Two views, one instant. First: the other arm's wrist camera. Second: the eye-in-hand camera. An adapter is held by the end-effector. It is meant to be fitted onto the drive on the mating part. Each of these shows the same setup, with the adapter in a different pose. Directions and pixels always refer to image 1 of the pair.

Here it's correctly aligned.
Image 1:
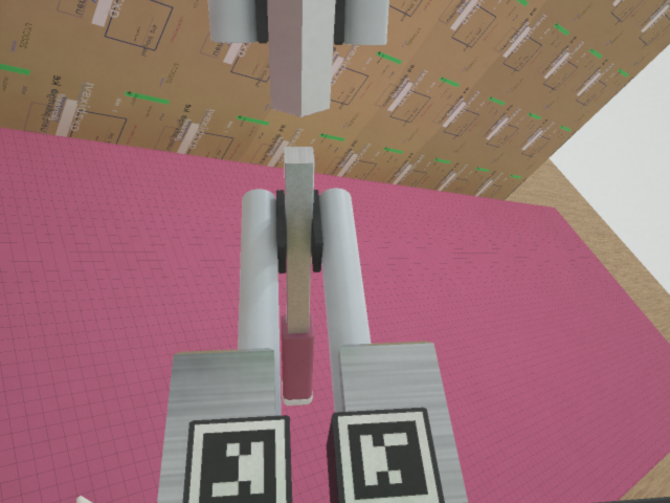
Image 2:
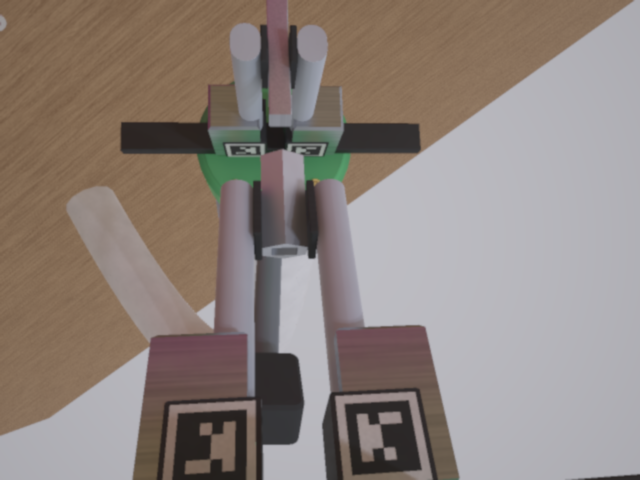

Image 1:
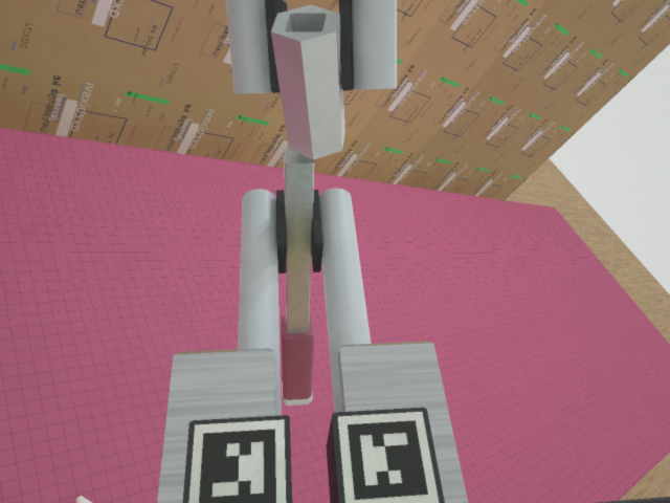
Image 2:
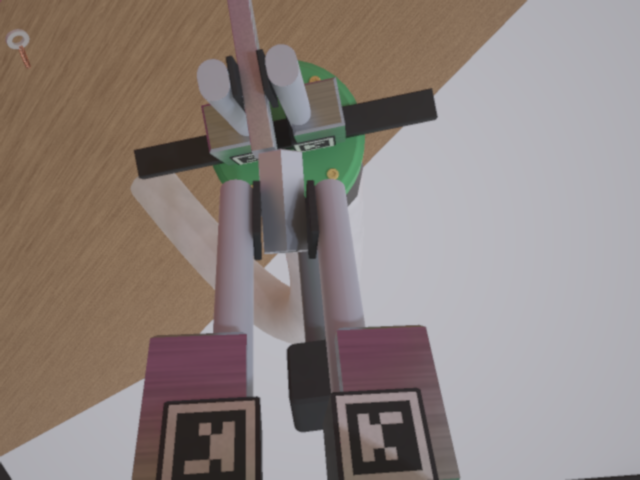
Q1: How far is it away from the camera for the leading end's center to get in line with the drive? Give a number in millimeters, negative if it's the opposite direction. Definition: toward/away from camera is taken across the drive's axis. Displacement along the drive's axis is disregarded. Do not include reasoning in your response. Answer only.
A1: -2.3

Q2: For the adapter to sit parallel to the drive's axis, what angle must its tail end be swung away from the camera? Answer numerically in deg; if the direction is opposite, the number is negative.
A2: 7

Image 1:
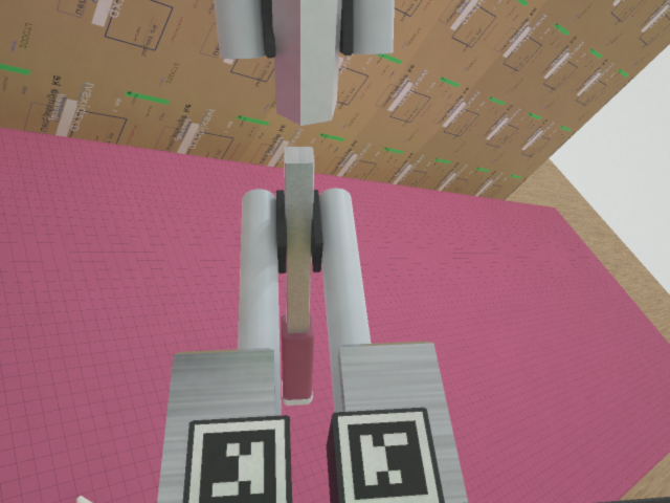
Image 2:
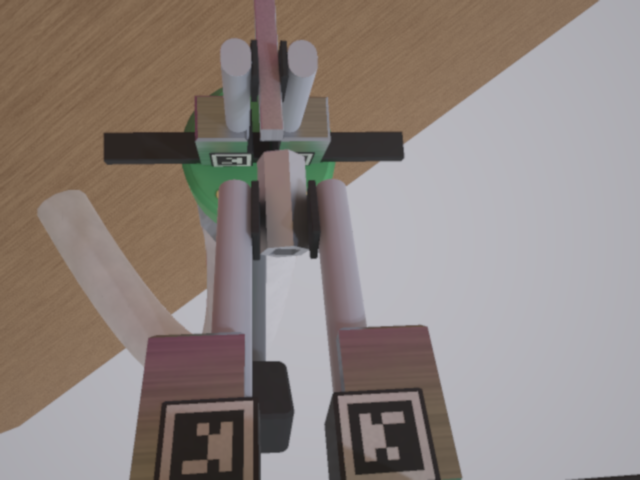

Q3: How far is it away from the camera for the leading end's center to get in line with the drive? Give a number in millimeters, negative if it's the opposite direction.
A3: -3.2

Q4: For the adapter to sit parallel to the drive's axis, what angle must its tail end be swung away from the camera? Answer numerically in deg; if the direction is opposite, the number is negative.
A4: 4
